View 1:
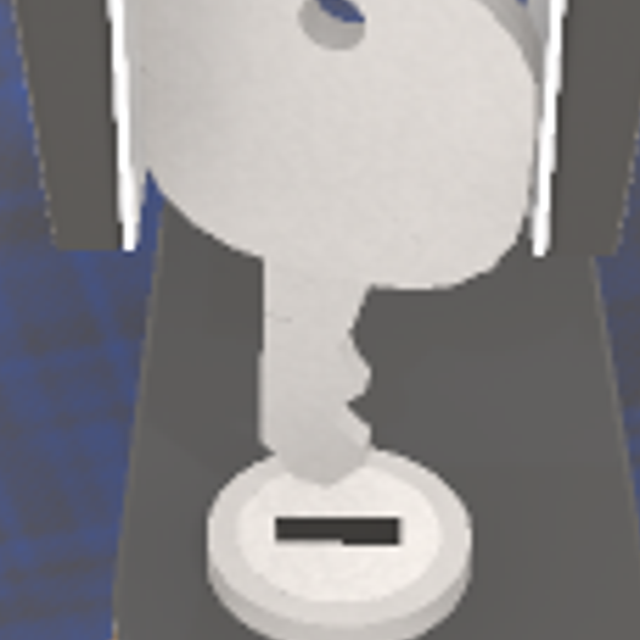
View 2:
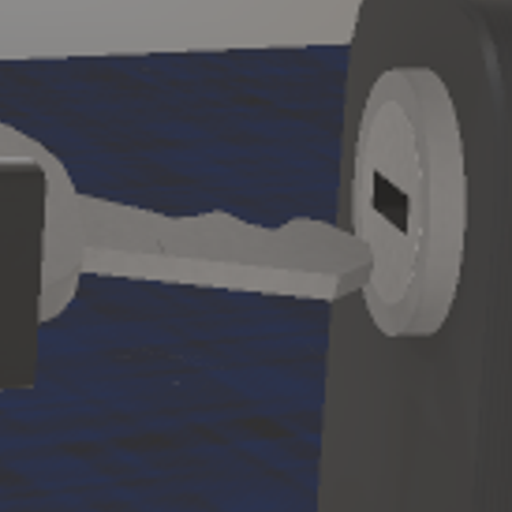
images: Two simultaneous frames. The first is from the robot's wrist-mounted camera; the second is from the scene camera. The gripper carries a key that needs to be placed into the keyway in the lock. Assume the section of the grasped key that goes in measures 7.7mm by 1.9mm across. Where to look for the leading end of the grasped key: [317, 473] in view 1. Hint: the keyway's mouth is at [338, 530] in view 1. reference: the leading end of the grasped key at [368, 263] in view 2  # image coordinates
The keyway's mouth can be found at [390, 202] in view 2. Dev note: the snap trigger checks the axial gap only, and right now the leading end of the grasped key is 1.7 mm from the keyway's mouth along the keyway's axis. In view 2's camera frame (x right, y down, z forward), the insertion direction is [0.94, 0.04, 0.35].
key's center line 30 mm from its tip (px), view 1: [333, 138]
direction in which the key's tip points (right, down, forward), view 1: [0.00, 0.77, 0.64]
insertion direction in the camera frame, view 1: [0.02, 0.84, 0.54]
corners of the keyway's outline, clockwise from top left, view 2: [374, 168], [410, 197], [407, 236], [371, 206]
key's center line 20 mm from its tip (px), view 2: [77, 229]
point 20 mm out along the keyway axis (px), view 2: [100, 204]
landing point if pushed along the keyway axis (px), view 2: [393, 263]
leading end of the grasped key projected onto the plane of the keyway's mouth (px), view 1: [316, 492]
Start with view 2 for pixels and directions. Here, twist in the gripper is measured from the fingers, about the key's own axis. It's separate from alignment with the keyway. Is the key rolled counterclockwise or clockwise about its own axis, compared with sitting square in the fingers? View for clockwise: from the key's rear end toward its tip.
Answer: clockwise
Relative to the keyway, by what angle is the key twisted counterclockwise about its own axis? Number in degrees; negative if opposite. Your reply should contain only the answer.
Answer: -17
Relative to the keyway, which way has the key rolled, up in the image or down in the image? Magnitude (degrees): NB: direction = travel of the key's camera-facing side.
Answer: down, 17°
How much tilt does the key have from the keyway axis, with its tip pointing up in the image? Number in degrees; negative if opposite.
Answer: -7
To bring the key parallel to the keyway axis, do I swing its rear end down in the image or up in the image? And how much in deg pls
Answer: down, 7°
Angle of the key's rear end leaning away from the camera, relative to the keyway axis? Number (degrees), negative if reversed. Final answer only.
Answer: 0
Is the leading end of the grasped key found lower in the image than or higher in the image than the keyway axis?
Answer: lower
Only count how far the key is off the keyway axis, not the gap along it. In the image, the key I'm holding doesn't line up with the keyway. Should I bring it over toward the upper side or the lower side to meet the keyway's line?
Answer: upper
